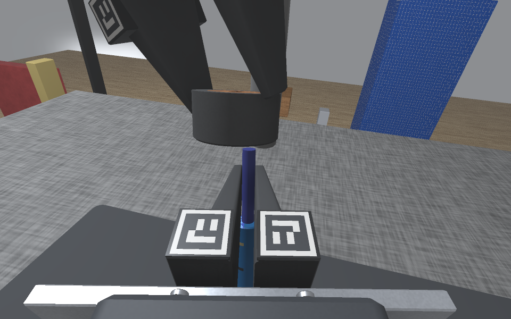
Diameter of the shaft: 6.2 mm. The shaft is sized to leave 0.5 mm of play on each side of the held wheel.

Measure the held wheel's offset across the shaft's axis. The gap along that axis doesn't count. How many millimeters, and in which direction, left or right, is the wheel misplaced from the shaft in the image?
6 mm, left
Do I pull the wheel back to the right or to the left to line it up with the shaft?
right
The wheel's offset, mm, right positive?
-6 mm
